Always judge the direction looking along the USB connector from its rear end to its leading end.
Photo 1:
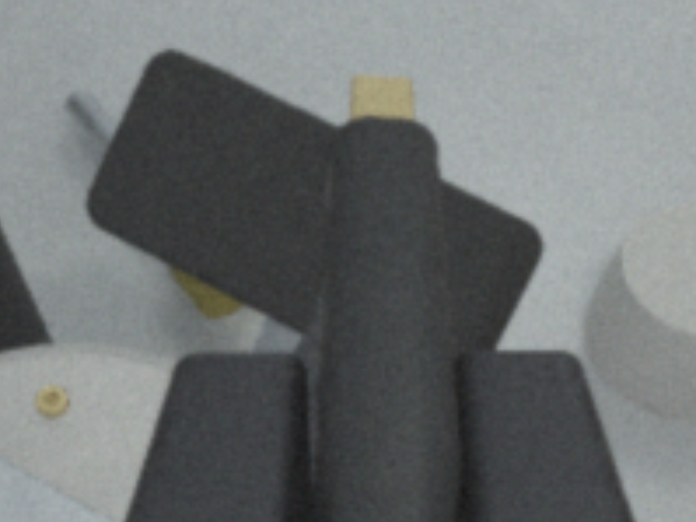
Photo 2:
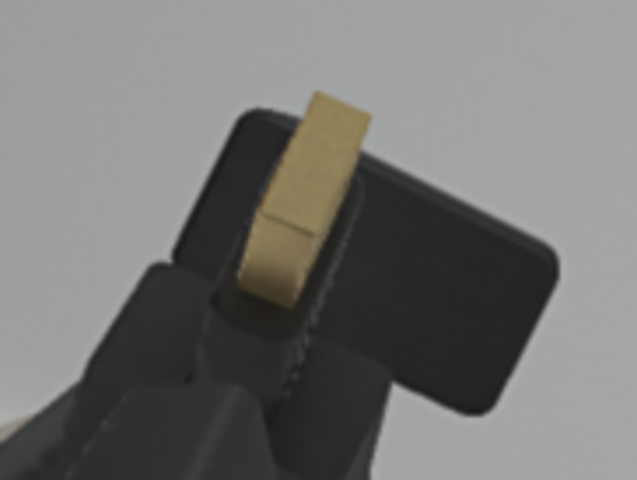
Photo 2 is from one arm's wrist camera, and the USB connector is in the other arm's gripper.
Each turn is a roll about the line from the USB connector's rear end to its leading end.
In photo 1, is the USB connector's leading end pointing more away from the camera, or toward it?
Away
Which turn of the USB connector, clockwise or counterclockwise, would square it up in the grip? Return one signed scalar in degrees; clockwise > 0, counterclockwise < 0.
-4
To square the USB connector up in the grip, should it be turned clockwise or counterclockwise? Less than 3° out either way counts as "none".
Counterclockwise
